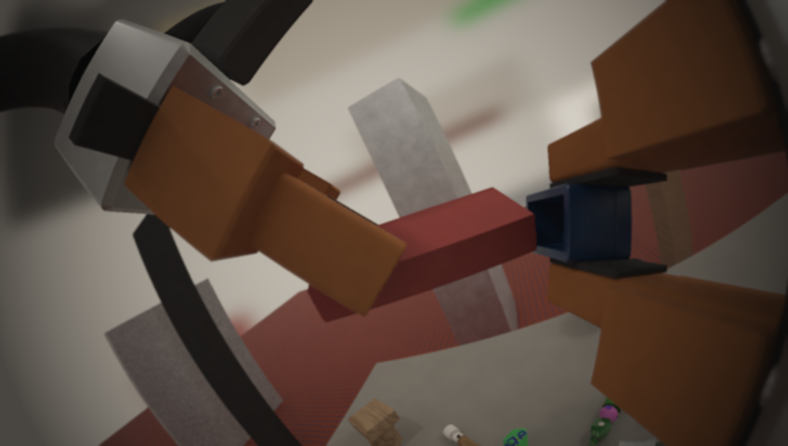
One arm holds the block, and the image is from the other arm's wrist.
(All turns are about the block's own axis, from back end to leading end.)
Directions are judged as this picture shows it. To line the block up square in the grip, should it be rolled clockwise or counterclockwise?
Counterclockwise

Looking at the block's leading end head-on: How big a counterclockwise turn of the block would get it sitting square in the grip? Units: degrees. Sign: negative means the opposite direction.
-24.4

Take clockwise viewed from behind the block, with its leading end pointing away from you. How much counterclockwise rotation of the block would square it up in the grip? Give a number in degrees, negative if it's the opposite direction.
24.4
